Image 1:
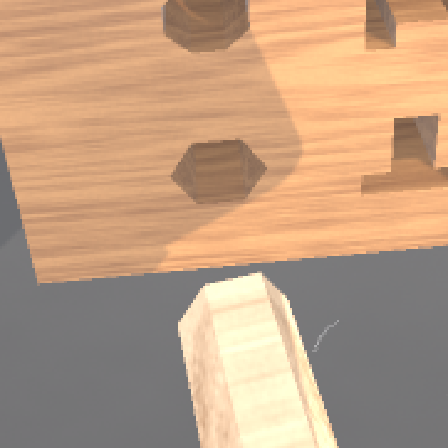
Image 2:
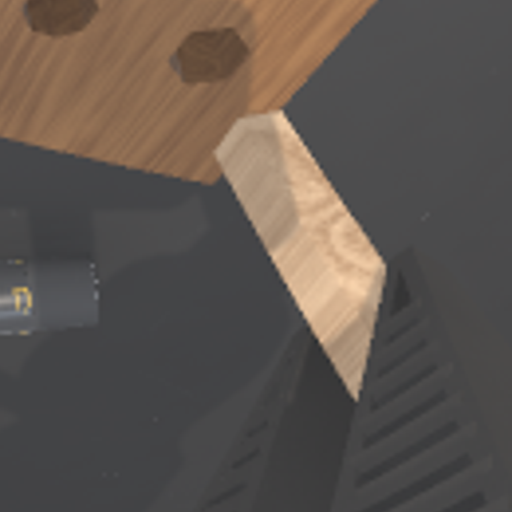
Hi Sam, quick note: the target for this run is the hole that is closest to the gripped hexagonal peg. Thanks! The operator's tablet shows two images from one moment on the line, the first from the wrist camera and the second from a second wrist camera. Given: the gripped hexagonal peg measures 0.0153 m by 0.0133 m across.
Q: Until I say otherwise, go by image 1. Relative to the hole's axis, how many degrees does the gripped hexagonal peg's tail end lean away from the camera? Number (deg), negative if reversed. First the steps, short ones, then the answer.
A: Tip at (233, 311)
10 mm back along its center line: (253, 387)
If it were straight, that would be at (240, 390)
The difference has a component of 0.2 px nearer to the camera
At about 4.75 px/mm, that's 0.2 / 4.75 = 0.0 mm
Its tail end leans asin(0.0 / 10) = 0° that way
So: 0
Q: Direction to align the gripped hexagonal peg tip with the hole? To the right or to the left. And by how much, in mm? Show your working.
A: Tip at (233, 311), hole at (218, 172)
Gap along the axis ≈ 20.6 mm
Pushed straight in, it lands at (222, 186)
Its miss has a component of 2.2 px to the right
Scale that way ≈ 6.27 px/mm
Offset = 2.2 / 6.27 = 0.4 mm
So: 0.4 mm left
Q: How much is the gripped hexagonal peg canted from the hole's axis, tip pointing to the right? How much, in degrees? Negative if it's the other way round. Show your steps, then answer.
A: Tip at (233, 311)
10 mm back along its center line: (253, 387)
If it were straight, that would be at (240, 390)
The difference has a component of 13.5 px to the right
At about 8.1 px/mm, that's 13.5 / 8.1 = 1.7 mm
Its tail end leans asin(1.7 / 10) = 10° that way, so its tip points to the left
So: -10
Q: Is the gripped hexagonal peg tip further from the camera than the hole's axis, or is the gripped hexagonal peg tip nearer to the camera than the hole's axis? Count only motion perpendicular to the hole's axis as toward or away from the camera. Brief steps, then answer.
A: Image 1: tip at (233, 311), hole at (218, 172)
Image 2: tip at (256, 144), hole at (209, 56)
Let g be the gap along the axis, d the offset away from image 1's camera, and s the offset to the right in image 1
s ≈ 0.4 mm
In image 1 it looks 17.5 mm out along the axis: 0.75 g + 0.66 d = 17.5
In image 2 it looks 2.4 mm across the axis (right is positive): 0.67 d + 0.74 s = 2.4
Solving: g = 20.6 mm, d = 3.1 mm
So: Further
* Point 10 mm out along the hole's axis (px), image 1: (223, 227)
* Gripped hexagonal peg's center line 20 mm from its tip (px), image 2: (306, 227)
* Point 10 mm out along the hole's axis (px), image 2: (223, 96)
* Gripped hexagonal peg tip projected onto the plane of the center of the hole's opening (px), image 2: (223, 59)
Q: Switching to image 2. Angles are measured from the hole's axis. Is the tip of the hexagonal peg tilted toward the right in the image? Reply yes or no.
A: no
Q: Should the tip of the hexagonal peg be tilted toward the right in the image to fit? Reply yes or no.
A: yes
